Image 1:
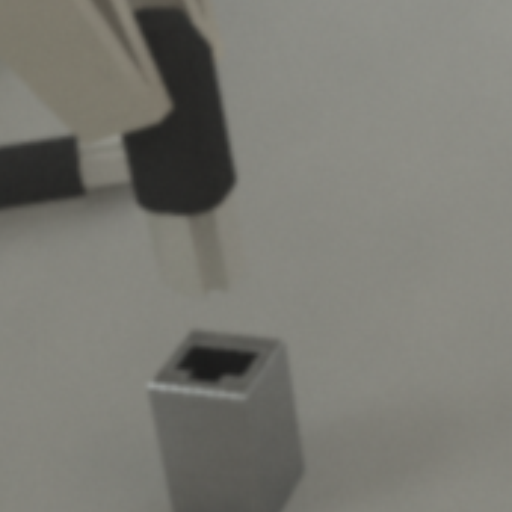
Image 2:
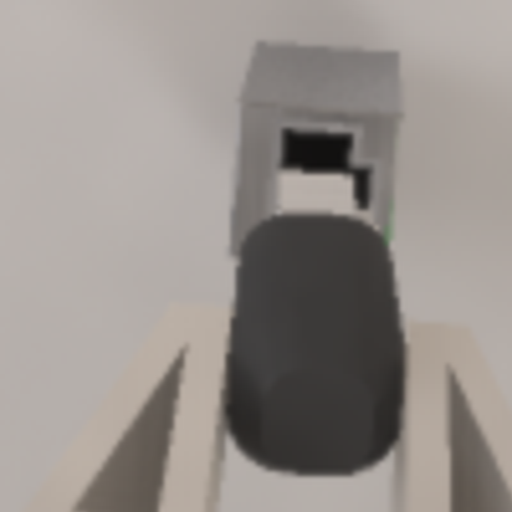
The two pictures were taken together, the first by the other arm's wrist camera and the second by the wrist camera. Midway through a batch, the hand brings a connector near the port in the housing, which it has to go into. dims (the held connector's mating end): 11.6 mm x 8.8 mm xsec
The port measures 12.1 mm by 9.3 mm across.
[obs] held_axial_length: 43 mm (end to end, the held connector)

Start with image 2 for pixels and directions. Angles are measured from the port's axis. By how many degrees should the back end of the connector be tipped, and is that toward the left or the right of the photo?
3°, toward the left.
